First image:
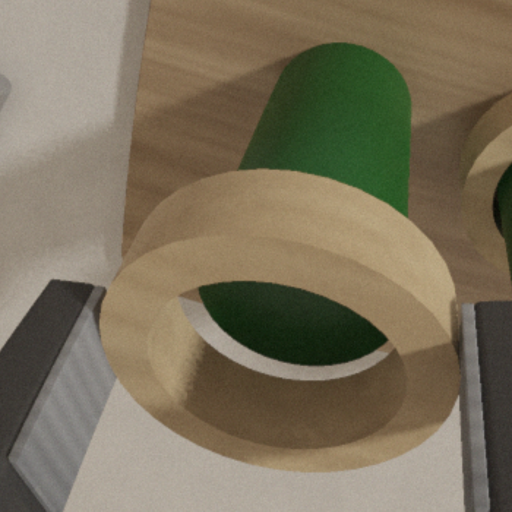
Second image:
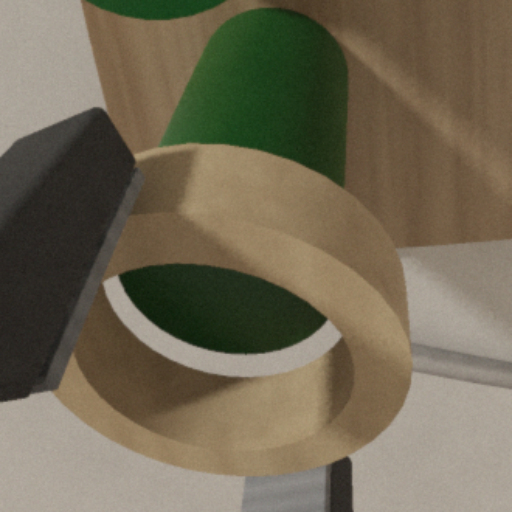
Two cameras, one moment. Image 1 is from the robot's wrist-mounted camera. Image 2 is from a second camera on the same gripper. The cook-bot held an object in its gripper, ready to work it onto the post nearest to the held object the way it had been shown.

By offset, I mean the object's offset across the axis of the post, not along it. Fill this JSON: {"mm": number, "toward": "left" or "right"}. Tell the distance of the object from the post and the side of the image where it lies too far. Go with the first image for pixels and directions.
{"mm": 1, "toward": "left"}
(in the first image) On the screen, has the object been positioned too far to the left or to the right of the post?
It has been positioned too far to the left.
